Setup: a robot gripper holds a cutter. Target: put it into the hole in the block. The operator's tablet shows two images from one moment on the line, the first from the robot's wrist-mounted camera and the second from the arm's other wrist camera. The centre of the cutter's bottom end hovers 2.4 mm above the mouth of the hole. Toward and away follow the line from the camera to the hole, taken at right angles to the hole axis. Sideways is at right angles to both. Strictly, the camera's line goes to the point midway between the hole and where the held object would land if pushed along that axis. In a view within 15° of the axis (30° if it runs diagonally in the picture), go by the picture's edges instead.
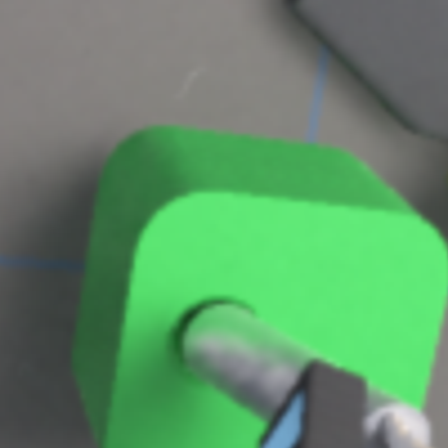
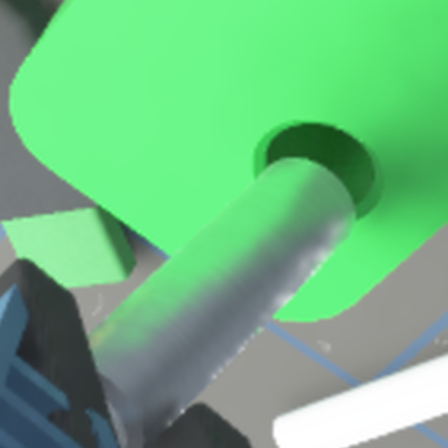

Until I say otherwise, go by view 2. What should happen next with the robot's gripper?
Swing the cutter's rear end 15° right, pivoting on its leading end. Move the cutter 1.3 mm towards the camera. Then slide it straight in.
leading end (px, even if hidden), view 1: [216, 340]
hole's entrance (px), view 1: [216, 342]
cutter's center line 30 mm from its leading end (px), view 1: [347, 423]
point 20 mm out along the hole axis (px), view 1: [254, 410]
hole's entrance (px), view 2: [316, 173]
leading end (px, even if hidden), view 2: [310, 199]
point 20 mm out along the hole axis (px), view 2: [270, 301]
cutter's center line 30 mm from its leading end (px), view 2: [144, 363]
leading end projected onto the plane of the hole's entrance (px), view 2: [315, 185]
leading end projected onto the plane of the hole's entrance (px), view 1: [212, 333]

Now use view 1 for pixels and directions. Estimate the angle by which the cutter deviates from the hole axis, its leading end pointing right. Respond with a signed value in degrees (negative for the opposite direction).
-15

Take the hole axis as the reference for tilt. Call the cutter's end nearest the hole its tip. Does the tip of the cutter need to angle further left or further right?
Further right
